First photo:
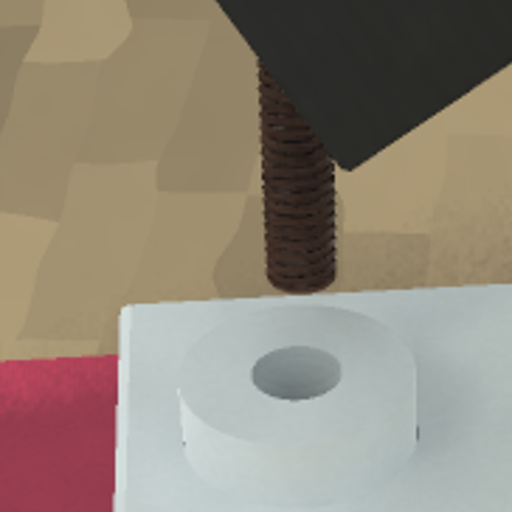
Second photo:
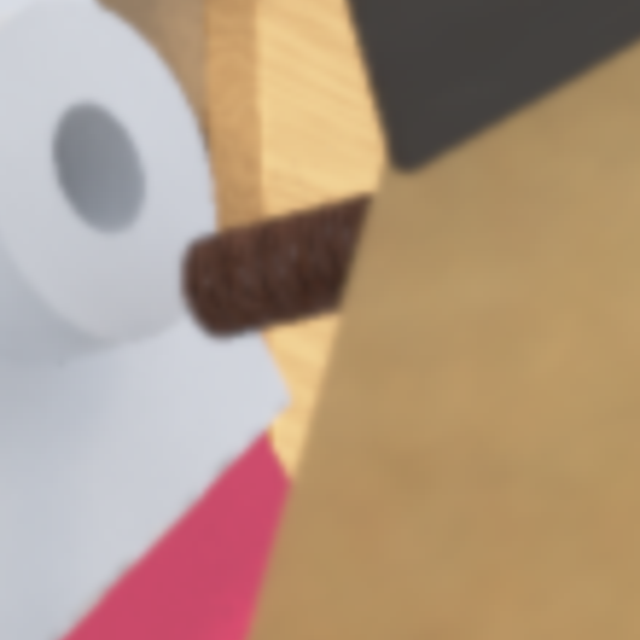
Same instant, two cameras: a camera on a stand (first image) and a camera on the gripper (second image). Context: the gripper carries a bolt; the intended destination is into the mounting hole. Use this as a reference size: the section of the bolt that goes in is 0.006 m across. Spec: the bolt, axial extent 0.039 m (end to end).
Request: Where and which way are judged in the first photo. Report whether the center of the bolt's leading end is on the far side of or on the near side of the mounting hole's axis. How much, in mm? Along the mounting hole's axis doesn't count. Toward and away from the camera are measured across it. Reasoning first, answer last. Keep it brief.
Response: The first photo: tip at (301, 276), mounting hole at (296, 372)
The second photo: tip at (211, 288), mounting hole at (99, 167)
Let g be the gap along the axis, d the offset away from the first photo's camera, and s the offset to the right in the first photo
s ≈ 0.8 mm
In the first photo it looks 7.9 mm out along the axis: 0.81 g + 0.59 d = 7.9
In the second photo it looks 8.0 mm across the axis (down is positive): 0.98 d + 0.21 s = 8.0
Solving: g = 3.9 mm, d = 8.0 mm
=> 8.0 mm to the far side
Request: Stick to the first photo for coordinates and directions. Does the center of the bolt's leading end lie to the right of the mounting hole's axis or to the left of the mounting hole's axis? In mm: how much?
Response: 0.8 mm right
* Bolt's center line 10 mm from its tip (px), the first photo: (298, 171)
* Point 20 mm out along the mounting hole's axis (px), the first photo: (285, 162)
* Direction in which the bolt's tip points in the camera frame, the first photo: [0.02, 0.80, 0.60]
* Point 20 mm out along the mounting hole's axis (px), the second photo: (397, 66)
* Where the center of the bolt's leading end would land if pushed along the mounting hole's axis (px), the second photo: (157, 304)
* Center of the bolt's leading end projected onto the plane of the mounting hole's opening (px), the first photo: (303, 315)
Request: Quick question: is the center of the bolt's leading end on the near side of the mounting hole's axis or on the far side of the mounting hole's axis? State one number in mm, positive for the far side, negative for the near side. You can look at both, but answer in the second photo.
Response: +1.2
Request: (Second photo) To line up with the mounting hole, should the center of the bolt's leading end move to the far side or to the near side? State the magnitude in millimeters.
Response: 1.2 mm to the near side
